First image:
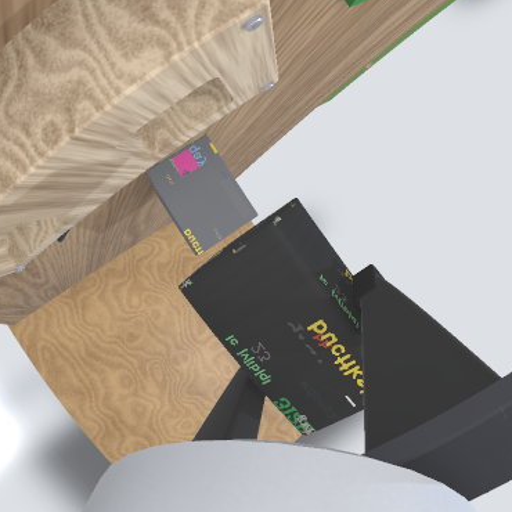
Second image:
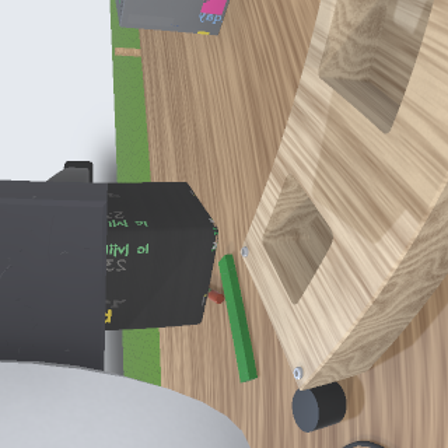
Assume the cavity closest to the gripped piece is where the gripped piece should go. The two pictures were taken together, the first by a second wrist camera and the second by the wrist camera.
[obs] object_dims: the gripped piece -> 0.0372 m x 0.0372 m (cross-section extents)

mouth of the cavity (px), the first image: (179, 121)
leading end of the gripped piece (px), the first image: (240, 239)
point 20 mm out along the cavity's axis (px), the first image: (210, 172)
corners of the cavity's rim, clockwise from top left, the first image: (110, 150), (217, 74), (234, 100), (151, 158)
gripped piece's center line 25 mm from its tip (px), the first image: (287, 302)
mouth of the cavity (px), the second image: (293, 239)
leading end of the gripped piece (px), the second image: (193, 250)
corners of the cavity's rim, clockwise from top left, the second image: (289, 169), (335, 236), (294, 308), (260, 240)
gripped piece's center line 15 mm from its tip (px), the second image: (150, 252)
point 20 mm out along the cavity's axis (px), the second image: (247, 242)
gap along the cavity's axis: 42.9 mm
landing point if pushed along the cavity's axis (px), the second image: (301, 242)
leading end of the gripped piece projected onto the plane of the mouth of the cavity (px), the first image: (167, 124)
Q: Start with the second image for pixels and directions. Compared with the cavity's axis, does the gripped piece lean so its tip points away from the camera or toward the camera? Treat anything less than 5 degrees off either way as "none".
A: none
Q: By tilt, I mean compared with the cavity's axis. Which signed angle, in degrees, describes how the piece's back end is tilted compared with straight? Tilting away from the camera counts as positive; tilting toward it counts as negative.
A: +2.0°
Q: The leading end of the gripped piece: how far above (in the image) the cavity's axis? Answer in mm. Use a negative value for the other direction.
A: -1.7
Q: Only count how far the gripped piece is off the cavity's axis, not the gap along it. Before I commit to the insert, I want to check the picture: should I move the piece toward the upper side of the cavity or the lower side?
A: Move it toward the upper side in the picture.
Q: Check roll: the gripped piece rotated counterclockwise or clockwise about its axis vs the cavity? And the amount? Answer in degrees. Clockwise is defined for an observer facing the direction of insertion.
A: 14.1 degrees counterclockwise
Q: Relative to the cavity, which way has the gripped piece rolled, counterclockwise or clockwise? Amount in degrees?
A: 14.1 degrees counterclockwise
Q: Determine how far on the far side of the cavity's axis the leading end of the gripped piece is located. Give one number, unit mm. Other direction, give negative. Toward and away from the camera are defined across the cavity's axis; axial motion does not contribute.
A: -5.5
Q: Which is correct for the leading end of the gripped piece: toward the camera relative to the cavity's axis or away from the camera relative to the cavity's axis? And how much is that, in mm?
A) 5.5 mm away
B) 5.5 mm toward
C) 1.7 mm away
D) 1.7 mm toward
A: B
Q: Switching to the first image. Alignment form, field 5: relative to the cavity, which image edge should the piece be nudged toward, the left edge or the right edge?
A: Right edge
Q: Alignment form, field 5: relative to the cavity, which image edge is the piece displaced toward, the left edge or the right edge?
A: Left edge
